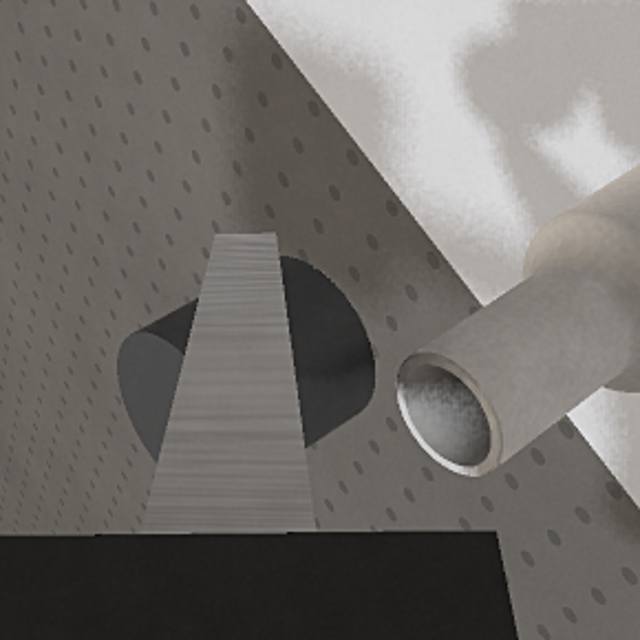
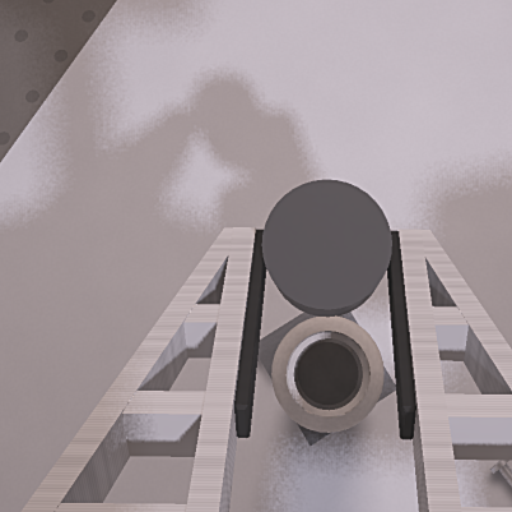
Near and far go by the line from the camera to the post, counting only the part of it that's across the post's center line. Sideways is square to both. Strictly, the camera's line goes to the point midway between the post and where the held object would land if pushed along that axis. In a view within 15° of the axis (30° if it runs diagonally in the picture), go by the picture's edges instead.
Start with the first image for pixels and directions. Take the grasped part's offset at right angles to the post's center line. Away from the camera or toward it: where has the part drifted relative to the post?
Away from it

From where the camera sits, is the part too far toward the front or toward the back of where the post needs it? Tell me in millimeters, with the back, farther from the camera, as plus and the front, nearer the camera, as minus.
+10.6 mm

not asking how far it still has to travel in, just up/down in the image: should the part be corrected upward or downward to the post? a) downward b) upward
a

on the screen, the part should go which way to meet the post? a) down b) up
a

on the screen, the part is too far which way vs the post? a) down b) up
b
